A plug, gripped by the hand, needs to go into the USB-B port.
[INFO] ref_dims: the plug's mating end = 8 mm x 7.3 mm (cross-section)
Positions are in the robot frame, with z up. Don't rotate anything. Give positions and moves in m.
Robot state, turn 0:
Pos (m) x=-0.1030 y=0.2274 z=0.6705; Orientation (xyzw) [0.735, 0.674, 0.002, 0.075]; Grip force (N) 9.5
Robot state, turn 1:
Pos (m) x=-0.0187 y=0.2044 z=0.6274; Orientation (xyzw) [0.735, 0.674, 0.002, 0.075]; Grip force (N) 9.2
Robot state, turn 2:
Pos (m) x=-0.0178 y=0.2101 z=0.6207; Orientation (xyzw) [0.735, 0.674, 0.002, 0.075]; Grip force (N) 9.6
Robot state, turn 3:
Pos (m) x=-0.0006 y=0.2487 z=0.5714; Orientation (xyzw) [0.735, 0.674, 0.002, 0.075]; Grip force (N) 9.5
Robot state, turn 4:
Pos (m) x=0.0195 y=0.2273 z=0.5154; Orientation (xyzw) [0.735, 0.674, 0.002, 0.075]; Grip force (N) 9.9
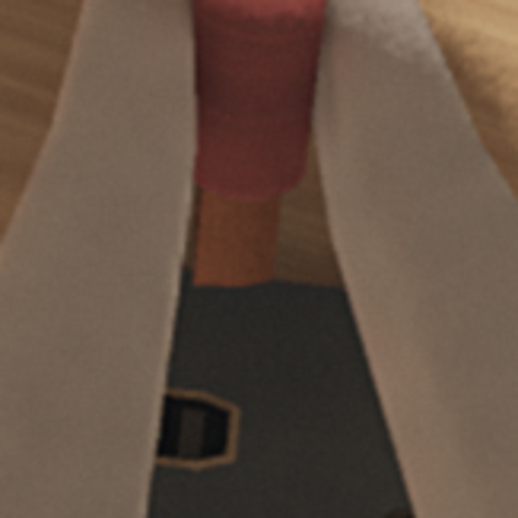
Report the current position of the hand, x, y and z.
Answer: x=0.0195 y=0.2273 z=0.5154
